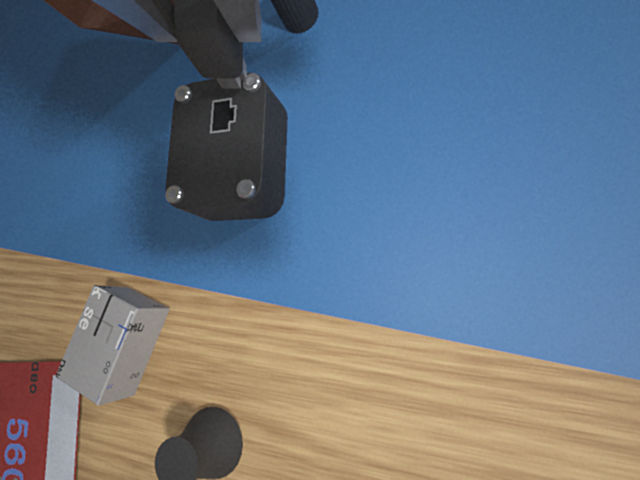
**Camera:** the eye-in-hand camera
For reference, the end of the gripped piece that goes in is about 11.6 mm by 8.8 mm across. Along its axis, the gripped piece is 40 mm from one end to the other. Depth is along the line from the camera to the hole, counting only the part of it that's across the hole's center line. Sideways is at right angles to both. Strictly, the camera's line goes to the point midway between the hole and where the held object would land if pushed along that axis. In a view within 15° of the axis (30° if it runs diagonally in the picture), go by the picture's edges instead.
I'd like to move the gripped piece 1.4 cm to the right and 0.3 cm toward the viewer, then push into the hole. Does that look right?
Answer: Not yet. That move goes the wrong way. Tilt the gripped piece's back end 5 degrees to the left and 19 degrees away from the viewer, pivoting on its tip. Shift the gripped piece 1.4 cm to the left and 0.3 cm toward the viewer. Then push it straight in.
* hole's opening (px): [221, 115]
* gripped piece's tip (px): [231, 73]
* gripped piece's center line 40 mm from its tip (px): [196, 5]
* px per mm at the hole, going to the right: 2.6
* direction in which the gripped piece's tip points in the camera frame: [0.00, 0.00, 1.00]
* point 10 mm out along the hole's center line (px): [206, 102]
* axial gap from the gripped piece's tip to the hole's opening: 0.7 cm
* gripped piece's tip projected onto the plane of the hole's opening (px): [241, 84]
